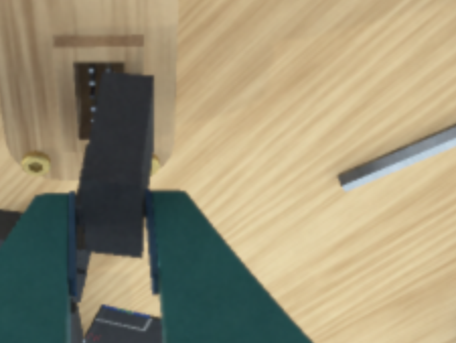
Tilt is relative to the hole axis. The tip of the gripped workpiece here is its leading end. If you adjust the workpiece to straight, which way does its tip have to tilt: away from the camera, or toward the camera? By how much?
Away from the camera, 6.7 degrees

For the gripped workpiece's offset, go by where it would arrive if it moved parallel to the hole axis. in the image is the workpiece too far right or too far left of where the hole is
too far right

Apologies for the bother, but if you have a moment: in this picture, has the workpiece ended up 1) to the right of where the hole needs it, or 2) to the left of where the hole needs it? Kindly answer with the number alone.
1

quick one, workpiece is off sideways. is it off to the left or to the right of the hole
to the right

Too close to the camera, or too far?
Too close.

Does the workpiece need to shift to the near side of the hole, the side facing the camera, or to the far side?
far

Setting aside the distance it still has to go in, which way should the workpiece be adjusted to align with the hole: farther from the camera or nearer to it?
Farther

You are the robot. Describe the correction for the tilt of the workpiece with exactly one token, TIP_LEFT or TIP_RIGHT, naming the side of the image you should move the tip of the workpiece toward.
TIP_LEFT

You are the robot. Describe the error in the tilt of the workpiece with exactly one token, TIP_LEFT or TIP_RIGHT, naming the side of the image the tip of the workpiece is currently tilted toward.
TIP_RIGHT
